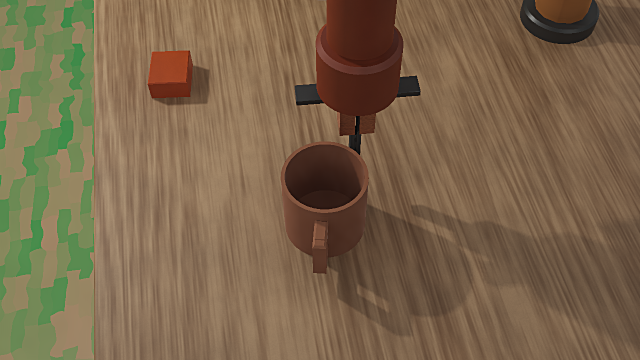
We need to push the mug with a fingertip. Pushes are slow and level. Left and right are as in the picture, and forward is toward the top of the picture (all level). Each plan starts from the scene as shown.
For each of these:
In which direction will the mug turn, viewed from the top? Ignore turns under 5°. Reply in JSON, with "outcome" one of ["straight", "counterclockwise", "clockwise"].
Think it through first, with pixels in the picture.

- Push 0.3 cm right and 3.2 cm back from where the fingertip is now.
Center of mass: (324, 209)
Path: (354, 151) to (358, 178)
Looking along the push, its line passes 3.4 cm left of the center of mass.
Pushing on the left turns it clockwise.
Answer: {"outcome": "clockwise"}

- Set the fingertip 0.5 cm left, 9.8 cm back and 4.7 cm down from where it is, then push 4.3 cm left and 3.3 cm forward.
Center of mass: (324, 209)
Path: (350, 264) to (304, 234)
Looking along the push, its line passes 2.1 cm left of the center of mass.
Pushing on the left turns it clockwise.
Answer: {"outcome": "clockwise"}

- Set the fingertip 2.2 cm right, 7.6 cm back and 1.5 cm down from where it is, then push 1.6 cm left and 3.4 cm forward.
Center of mass: (324, 209)
Path: (380, 226) to (361, 196)
Looking along the push, its line passes 3.7 cm right of the center of mass.
Pushing on the right turns it counterclockwise.
Answer: {"outcome": "counterclockwise"}

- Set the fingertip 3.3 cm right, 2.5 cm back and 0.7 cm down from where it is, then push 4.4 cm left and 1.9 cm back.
Center of mass: (324, 209)
Path: (389, 176) to (343, 192)
Looking along the push, its line passes 0.2 cm right of the center of mass.
That leaves almost no lever to turn it.
Answer: {"outcome": "straight"}

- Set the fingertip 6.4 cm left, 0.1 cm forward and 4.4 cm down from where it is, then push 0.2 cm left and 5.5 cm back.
Center of mass: (324, 209)
Path: (290, 177) to (287, 223)
Looking along the push, its line passes 3.6 cm right of the center of mass.
Pushing on the right turns it counterclockwise.
Answer: {"outcome": "counterclockwise"}

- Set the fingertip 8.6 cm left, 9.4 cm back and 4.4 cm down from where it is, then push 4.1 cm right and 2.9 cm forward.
Center of mass: (324, 209)
Path: (263, 260) to (307, 233)
The line of the push goes through the center of mass.
That leaves almost no lever to turn it.
Answer: {"outcome": "straight"}

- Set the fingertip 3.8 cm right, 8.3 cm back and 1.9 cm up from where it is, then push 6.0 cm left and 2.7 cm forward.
Center of mass: (324, 209)
Path: (401, 212) to (332, 187)
Looking along the push, its line passes 0.1 cm right of the center of mass.
That leaves almost no lever to turn it.
Answer: {"outcome": "straight"}

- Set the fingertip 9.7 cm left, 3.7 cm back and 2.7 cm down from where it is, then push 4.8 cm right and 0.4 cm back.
Center of mass: (324, 209)
Path: (253, 198) to (303, 201)
Looking along the push, its line passes 1.1 cm left of the center of mass.
Pushing on the left turns it clockwise.
Answer: {"outcome": "clockwise"}
